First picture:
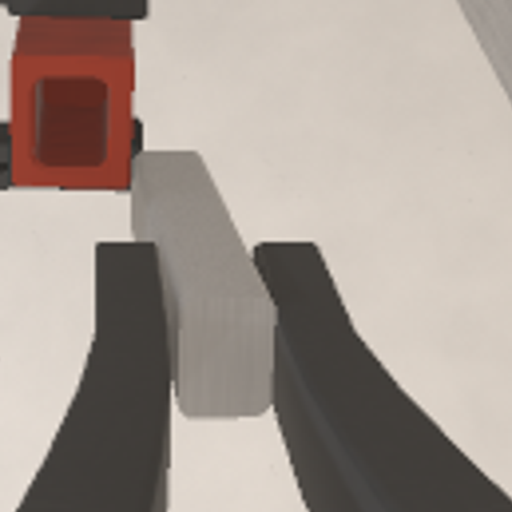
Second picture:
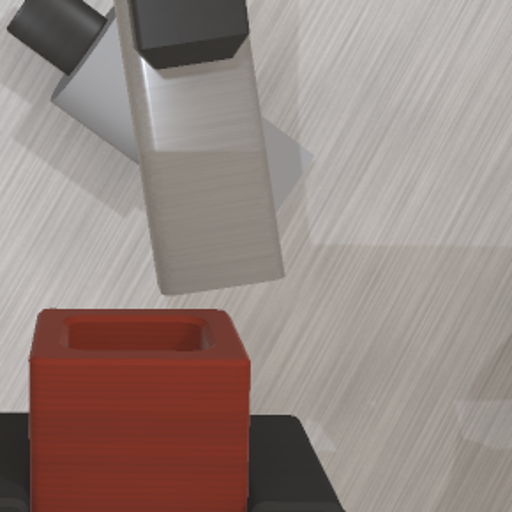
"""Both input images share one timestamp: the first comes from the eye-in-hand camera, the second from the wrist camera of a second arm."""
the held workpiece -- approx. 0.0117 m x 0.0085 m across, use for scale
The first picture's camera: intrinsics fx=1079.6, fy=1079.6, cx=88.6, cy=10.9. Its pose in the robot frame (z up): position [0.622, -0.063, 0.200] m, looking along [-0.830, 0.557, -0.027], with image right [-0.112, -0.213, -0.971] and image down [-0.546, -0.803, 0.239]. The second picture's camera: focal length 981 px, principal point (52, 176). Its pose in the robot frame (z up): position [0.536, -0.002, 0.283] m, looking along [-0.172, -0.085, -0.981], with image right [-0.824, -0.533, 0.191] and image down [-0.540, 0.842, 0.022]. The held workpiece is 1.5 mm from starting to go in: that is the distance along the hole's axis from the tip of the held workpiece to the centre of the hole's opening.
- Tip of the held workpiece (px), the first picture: (166, 196)
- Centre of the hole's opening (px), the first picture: (71, 125)
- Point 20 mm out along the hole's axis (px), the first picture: (65, 218)
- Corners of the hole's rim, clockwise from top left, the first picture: (34, 78), (110, 80), (107, 169), (34, 168)
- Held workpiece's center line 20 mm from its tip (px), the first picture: (195, 273)
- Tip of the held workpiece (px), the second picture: (219, 280)
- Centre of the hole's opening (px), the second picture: (136, 331)
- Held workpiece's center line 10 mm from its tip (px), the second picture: (203, 178)
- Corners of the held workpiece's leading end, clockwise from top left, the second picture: (156, 281), (271, 264), (288, 278), (163, 297)
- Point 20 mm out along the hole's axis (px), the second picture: (137, 99)
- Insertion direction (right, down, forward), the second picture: [0.01, 0.99, 0.15]
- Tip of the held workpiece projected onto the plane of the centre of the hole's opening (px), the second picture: (219, 295)
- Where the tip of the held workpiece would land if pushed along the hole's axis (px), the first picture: (166, 189)
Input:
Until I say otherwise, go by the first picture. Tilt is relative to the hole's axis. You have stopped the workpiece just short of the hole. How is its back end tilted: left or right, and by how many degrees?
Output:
Right, 5°
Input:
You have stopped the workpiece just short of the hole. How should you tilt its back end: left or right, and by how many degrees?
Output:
Left, 5°
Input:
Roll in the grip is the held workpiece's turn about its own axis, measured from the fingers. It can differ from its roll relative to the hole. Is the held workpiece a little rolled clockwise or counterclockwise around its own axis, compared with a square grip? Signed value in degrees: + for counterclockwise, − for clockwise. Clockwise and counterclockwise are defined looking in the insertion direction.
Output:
0
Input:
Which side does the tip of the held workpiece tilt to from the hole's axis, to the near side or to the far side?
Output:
Far side
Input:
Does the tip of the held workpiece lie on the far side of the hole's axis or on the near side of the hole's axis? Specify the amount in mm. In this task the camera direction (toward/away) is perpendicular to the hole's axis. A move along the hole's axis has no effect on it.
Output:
9 mm to the far side
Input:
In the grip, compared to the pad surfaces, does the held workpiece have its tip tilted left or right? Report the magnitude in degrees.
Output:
5° left
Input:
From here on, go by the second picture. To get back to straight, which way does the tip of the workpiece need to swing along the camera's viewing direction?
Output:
Away from the camera
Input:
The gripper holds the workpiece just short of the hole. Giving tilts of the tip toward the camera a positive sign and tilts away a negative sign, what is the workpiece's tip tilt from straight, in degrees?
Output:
+4°
